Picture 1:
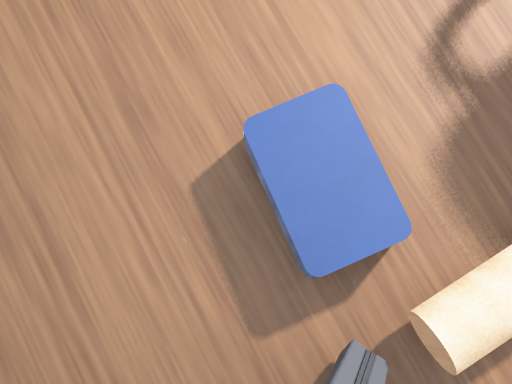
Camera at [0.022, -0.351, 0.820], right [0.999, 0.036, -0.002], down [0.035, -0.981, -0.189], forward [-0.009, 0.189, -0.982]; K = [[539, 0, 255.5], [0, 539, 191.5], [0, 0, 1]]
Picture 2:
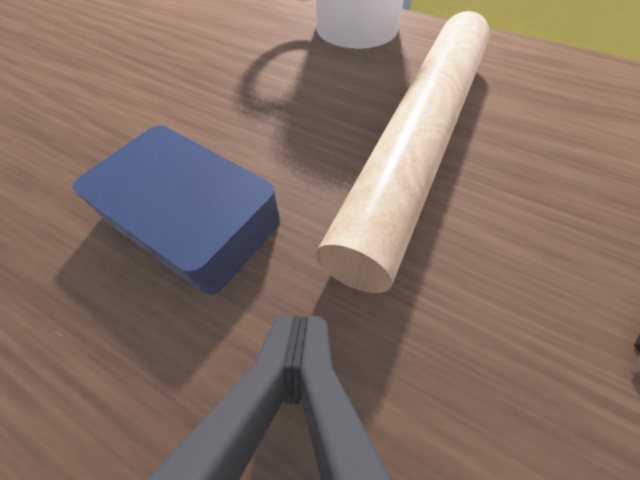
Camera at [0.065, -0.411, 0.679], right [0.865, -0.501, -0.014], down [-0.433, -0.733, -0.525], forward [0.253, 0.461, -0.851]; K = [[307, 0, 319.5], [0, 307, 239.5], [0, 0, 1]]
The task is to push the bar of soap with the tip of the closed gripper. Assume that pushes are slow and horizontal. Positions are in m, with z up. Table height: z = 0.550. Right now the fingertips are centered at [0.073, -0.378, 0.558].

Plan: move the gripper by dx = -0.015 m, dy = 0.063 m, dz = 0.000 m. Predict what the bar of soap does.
It slides along with almost no turn.
